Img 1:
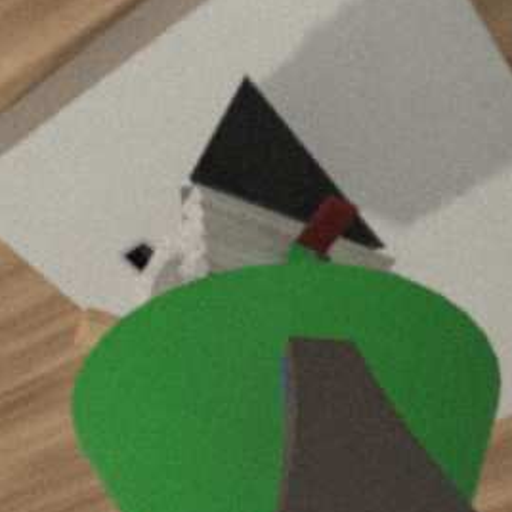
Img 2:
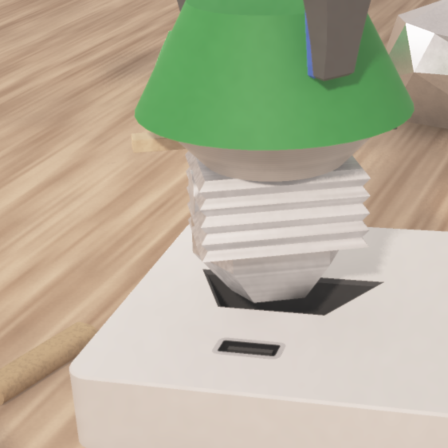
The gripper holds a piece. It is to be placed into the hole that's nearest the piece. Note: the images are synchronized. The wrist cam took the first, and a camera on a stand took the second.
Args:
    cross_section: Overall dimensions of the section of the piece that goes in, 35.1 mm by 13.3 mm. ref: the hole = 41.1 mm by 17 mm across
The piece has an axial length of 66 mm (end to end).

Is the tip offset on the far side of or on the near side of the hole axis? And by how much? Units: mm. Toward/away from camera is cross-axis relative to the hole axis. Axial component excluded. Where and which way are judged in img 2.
Near side, 5 mm

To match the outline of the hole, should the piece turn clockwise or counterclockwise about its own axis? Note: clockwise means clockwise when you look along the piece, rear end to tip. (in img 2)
Clockwise

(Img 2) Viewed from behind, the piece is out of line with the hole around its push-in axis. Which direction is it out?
Counterclockwise

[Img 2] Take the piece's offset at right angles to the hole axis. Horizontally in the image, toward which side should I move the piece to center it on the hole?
The right.

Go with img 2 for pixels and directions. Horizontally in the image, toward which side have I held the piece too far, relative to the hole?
The left.

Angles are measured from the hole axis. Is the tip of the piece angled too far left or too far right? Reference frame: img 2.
Too far left
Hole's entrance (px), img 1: (275, 196)
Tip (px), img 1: (253, 219)
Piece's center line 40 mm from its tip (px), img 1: (281, 399)
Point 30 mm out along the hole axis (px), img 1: (293, 317)
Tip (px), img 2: (276, 293)
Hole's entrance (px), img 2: (281, 292)
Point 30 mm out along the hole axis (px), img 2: (275, 168)
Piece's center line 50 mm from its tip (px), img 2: (273, 74)
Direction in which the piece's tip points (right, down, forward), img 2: [0.03, 0.92, 0.40]
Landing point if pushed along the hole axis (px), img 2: (276, 302)
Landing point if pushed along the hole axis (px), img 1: (252, 211)
